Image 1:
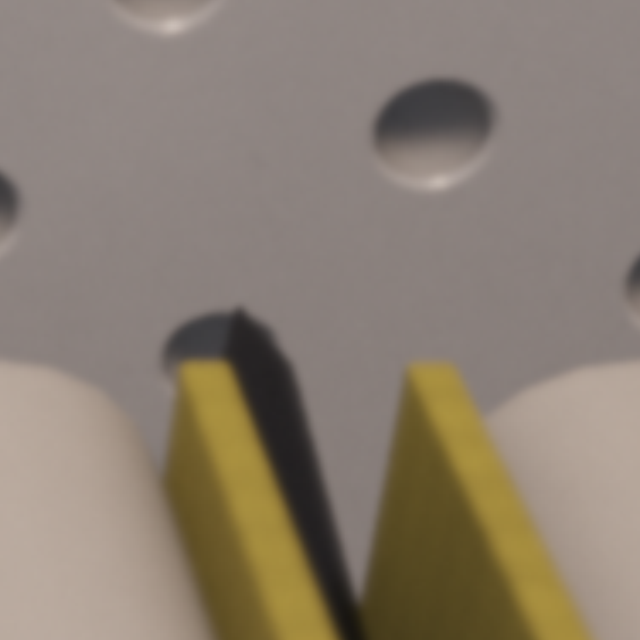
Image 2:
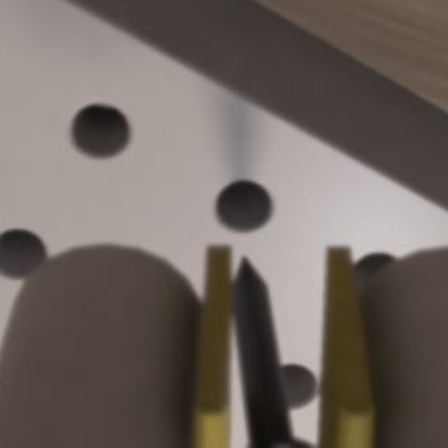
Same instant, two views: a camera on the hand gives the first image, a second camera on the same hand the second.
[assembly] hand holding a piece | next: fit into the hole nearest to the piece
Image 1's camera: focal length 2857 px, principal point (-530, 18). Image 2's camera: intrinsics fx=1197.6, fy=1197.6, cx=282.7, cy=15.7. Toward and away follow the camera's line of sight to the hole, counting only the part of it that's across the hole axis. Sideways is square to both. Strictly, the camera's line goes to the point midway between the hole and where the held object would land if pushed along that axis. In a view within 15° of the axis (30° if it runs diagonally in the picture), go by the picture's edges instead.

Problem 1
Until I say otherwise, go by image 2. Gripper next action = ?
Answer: Swing the piece's tail end 3° left, pivoting on its tip. Move the piece 4.0 mm to the near side. Then push it straight in.
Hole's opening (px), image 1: (219, 362)
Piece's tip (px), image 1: (239, 311)
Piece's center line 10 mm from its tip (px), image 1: (275, 457)
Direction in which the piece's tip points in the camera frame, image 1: [0.09, -0.49, 0.87]
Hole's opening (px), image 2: (243, 206)
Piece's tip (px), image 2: (244, 257)
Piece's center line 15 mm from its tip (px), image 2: (261, 373)
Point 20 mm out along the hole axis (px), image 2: (251, 359)
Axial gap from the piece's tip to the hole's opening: 1.8 mm
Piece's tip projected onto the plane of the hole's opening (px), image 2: (243, 245)
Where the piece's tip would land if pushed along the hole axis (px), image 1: (230, 286)
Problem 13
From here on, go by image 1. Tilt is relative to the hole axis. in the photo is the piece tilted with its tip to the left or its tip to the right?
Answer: right
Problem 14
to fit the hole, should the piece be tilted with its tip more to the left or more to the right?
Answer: left
